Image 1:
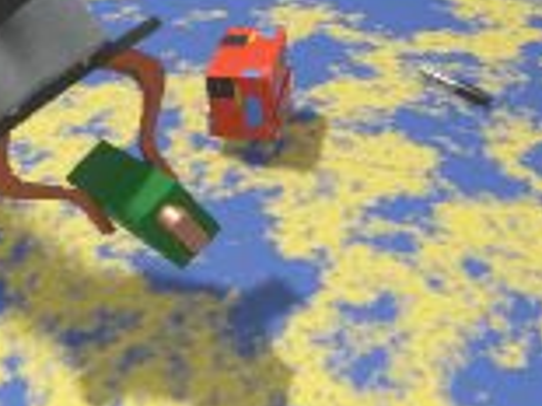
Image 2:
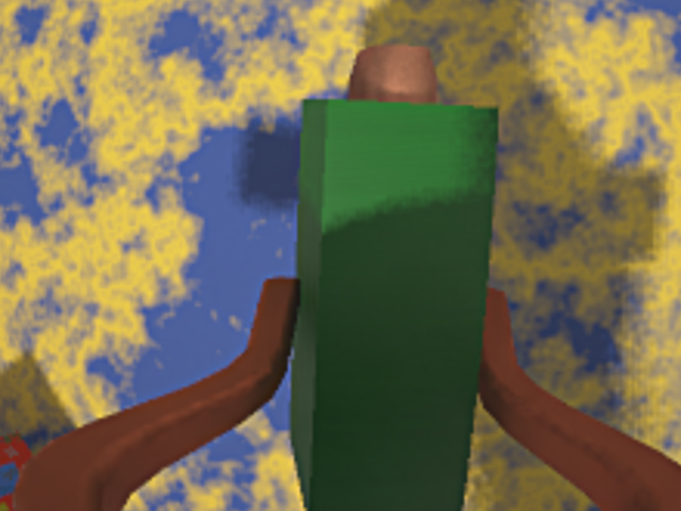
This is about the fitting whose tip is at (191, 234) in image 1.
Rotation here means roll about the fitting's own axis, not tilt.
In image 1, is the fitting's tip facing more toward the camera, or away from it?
Toward
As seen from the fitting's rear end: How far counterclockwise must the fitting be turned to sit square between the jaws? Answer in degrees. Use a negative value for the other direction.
12
